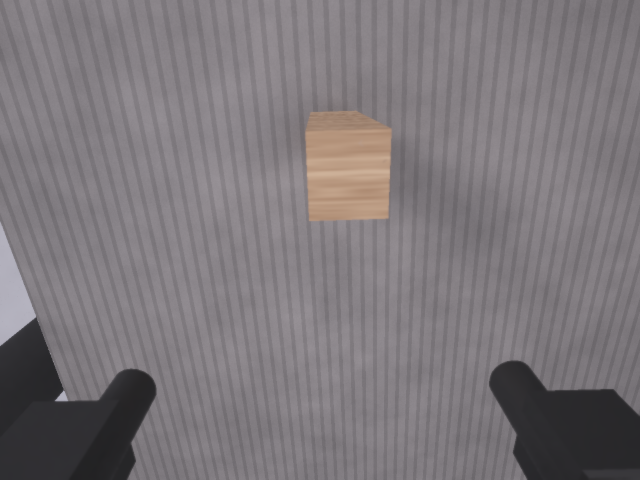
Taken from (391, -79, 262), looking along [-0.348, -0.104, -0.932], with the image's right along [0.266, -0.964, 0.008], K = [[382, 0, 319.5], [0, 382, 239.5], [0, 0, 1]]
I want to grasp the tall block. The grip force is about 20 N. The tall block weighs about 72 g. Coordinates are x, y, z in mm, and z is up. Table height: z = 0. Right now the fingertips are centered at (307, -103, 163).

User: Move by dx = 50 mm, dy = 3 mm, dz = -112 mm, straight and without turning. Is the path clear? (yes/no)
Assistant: no

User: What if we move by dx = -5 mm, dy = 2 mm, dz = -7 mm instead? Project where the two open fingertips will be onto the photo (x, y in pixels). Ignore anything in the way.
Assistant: (157, 378) and (465, 372)

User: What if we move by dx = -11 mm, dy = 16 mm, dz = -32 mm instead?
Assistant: (144, 340) and (407, 334)
